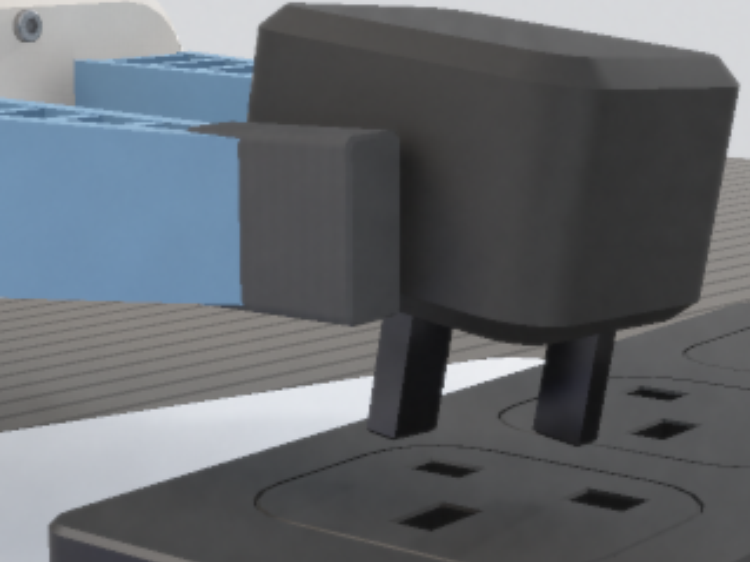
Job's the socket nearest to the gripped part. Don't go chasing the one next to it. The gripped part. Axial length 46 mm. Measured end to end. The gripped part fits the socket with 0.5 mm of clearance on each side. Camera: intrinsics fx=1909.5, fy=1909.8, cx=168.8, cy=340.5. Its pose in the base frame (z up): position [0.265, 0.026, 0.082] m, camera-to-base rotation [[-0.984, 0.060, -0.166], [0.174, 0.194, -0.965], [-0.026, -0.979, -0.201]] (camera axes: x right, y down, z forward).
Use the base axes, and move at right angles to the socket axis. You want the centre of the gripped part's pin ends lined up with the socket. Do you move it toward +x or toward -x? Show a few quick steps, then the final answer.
Move to the right ≈ 4.1 mm, along [-0.95, 0.32, 0.00]
Move further from the camera ≈ -6.3 mm, along [-0.32, -0.95, 0.00]
x: 4.1 × -0.95 + -6.3 × -0.32 = -1.9 mm
Answer: -x
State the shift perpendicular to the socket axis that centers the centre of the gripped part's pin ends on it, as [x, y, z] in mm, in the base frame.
[-1.9, 7.3, 0.0]
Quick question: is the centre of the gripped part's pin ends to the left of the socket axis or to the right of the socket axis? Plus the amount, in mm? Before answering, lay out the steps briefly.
Leading end at (439, 423), socket at (475, 500)
Gap along the axis ≈ 7.5 mm
Pushed straight in, it lands at (439, 485)
Its miss has a component of 35.7 px to the left
Scale that way ≈ 8.75 px/mm
Offset = 35.7 / 8.75 = 4.1 mm
Answer: 4.1 mm left
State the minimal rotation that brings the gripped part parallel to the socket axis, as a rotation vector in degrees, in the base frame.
[4, 7, 0]
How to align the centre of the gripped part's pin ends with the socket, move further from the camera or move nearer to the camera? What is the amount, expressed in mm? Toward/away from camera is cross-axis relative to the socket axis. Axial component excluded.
6.3 mm nearer
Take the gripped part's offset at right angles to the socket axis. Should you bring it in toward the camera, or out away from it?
In toward the camera
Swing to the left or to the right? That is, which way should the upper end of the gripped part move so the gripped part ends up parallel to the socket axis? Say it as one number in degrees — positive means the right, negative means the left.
-8
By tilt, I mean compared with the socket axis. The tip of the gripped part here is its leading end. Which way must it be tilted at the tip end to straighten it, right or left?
right
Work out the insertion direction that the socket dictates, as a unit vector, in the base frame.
[0.00, 0.00, -1.00]
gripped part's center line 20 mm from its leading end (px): (465, 256)
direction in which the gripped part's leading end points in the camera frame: [-0.11, 0.96, 0.25]
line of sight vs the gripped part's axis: 74°
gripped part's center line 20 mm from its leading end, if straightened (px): (440, 253)
